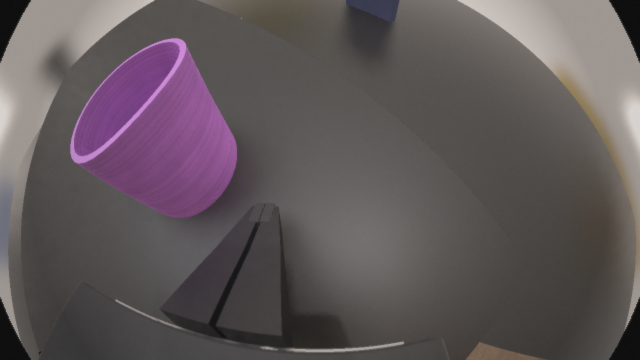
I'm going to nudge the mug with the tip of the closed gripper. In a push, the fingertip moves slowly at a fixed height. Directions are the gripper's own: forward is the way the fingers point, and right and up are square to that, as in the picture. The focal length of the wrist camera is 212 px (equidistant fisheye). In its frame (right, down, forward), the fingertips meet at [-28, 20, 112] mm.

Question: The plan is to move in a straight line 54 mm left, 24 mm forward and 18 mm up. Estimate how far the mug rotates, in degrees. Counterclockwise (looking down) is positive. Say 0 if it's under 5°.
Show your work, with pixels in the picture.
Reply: The push goes from [268, 217] to [195, 169].
In the picture, it goes mostly left.
The center of mass is at [160, 136]. Projected to the push's height, it's at [176, 152].
The push's line passes through the center of mass.
Pushing left, through the center of mass, slides it with almost no turn.
Answer: 0

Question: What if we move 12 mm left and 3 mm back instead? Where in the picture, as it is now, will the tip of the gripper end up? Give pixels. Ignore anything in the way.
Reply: [245, 220]

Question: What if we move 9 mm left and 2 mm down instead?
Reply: [253, 219]

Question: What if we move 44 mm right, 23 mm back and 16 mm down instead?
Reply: [351, 270]

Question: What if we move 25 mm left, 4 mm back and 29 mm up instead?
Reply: [211, 173]
